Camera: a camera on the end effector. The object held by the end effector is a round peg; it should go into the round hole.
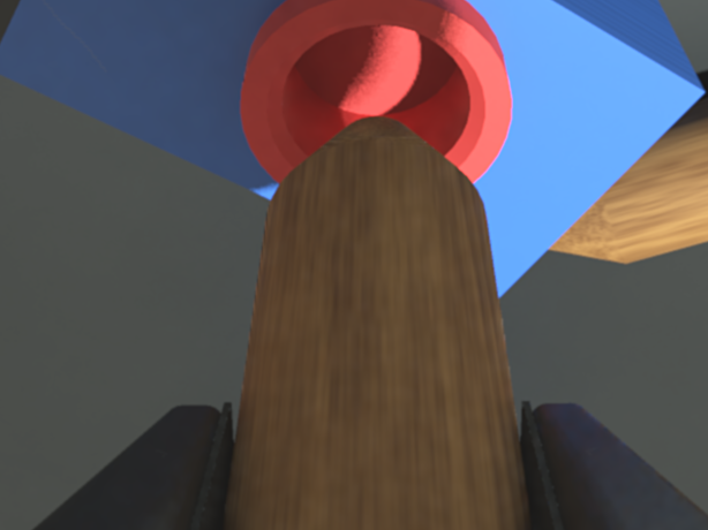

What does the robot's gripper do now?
It's lined up and straight, so slide it straight in.

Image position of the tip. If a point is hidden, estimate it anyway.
[376, 149]

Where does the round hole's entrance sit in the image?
[376, 115]

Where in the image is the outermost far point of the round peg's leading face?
[376, 180]

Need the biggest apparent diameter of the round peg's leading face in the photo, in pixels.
81 px

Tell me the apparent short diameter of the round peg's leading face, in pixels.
64 px

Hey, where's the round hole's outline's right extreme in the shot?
[471, 114]

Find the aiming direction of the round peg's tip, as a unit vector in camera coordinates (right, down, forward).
[0.00, -0.58, 0.82]

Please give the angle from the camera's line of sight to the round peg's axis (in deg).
37 deg

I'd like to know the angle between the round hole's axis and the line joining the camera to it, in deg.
35 deg

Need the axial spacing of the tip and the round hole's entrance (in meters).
0.0081 m

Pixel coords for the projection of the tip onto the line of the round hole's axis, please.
[376, 149]

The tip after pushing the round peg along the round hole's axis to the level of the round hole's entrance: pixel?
[376, 115]

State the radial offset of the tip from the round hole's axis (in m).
0.0000 m

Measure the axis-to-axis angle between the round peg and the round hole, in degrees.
0 deg
